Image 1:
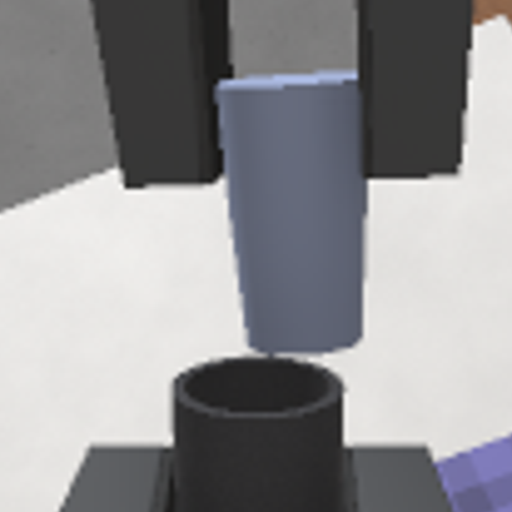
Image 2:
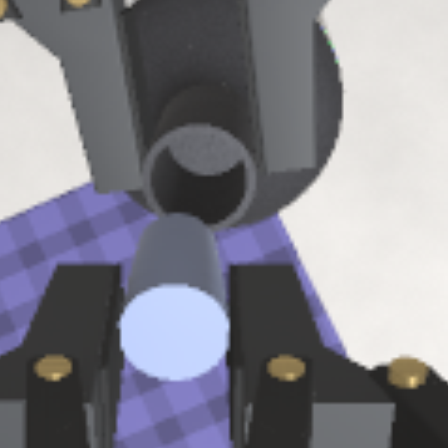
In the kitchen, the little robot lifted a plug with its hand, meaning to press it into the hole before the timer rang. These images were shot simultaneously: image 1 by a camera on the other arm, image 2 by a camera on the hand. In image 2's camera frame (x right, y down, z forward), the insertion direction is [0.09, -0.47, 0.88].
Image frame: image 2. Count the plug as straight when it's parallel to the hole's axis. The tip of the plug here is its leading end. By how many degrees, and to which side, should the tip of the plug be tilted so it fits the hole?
4° to the right

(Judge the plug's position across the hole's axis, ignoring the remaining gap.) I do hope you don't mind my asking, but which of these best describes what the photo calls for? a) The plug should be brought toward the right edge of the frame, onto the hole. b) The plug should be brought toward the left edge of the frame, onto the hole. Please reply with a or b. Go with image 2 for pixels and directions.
a

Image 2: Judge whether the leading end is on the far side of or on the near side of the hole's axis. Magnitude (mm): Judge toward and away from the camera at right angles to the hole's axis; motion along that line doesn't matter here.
far side, 12.9 mm

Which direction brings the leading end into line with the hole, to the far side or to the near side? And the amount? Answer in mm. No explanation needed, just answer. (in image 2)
near side, 12.9 mm

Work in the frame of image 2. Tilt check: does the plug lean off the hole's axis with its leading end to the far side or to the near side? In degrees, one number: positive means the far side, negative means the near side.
-3

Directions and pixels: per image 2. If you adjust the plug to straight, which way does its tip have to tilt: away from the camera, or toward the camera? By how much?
Away from the camera, 3 degrees

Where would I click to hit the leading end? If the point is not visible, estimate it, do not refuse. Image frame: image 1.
[304, 340]

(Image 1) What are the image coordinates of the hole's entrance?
[257, 385]

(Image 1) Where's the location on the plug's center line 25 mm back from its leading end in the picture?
[293, 125]

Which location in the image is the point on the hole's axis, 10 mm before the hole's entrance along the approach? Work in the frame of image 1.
[256, 300]

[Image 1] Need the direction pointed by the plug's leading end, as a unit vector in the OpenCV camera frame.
[0.06, 0.91, 0.41]

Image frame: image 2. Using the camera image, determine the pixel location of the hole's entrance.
[198, 181]

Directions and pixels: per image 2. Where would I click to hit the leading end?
[177, 249]

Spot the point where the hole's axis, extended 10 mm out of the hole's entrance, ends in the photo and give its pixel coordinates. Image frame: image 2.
[194, 199]

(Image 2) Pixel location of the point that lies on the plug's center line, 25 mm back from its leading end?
[174, 318]

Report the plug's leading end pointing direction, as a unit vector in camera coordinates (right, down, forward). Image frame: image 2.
[0.03, -0.53, 0.85]

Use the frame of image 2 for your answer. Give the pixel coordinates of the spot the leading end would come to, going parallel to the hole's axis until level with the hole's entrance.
[177, 246]

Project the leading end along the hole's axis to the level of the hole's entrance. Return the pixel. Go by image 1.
[304, 351]

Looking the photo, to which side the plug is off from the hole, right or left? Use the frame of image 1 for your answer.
Right
